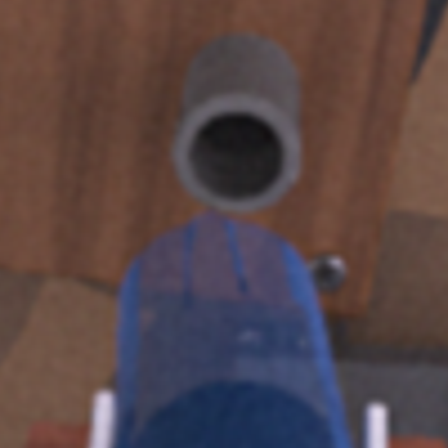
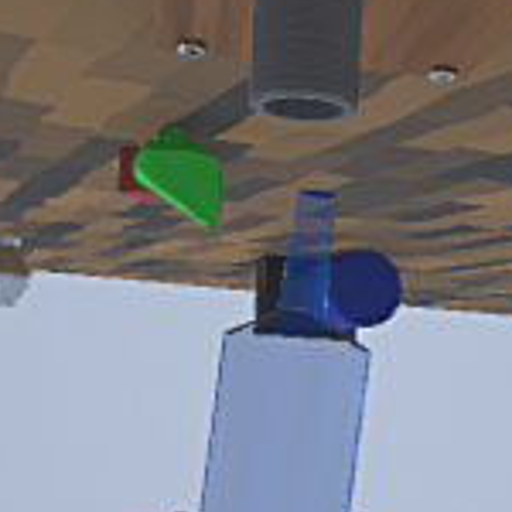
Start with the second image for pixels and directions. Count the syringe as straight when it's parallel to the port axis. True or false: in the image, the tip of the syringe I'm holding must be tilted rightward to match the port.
False

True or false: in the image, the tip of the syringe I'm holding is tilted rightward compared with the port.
True

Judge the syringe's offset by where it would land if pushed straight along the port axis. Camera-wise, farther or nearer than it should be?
Nearer

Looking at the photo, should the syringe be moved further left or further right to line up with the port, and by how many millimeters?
Further left, 2 mm

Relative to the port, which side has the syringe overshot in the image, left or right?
Right
